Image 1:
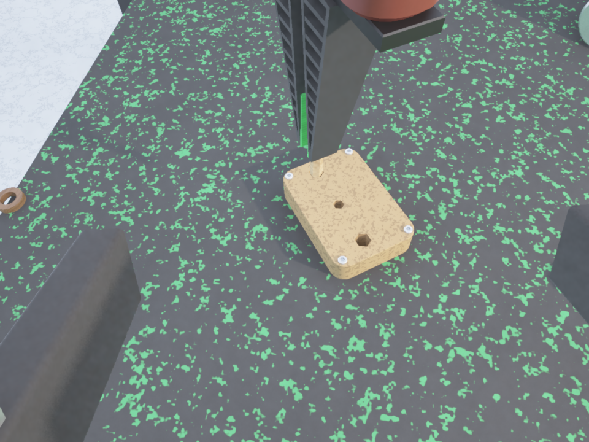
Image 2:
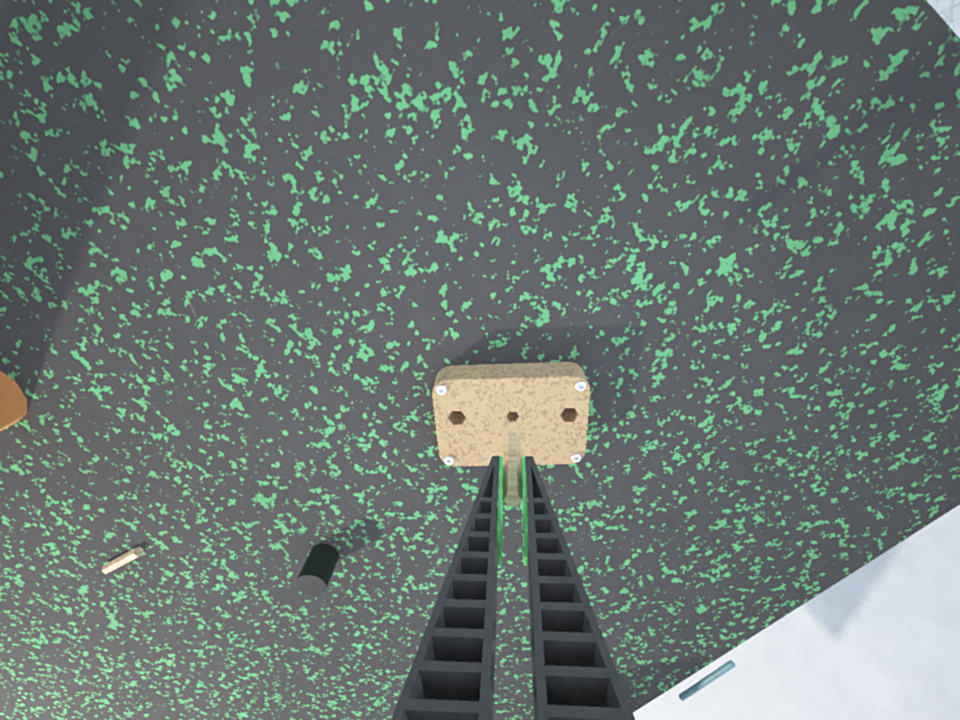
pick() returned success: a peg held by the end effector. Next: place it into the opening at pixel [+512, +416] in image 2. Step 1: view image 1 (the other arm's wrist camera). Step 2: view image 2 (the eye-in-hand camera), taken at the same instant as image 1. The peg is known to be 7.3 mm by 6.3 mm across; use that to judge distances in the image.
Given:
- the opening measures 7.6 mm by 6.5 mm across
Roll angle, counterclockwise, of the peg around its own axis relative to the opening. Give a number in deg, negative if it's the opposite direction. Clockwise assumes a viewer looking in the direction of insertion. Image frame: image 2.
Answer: -1
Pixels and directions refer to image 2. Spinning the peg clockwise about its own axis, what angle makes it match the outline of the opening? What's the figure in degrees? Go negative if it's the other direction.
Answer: -1
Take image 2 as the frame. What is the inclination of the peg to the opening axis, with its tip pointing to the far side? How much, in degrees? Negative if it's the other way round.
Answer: -1
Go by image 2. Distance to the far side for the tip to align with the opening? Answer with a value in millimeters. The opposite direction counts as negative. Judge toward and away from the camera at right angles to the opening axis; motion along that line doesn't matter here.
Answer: 18
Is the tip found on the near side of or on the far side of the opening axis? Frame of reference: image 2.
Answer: near side
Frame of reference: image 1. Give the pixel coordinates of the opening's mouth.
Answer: [338, 204]
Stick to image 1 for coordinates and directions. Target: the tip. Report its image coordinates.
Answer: [316, 173]
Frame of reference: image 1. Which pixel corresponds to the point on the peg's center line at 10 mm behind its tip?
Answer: [316, 161]
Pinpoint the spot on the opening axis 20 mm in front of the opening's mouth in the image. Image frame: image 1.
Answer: [339, 185]
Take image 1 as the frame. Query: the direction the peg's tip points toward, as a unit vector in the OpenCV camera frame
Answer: [0.01, 0.54, 0.84]
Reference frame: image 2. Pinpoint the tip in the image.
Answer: [512, 437]
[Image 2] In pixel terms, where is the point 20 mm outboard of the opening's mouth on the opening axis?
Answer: [514, 437]
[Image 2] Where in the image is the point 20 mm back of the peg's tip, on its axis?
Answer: [512, 467]
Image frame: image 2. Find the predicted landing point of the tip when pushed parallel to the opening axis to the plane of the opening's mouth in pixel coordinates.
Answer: [509, 388]
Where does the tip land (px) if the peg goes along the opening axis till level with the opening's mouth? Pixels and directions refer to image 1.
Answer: [315, 216]
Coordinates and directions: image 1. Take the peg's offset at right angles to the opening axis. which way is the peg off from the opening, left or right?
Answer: left
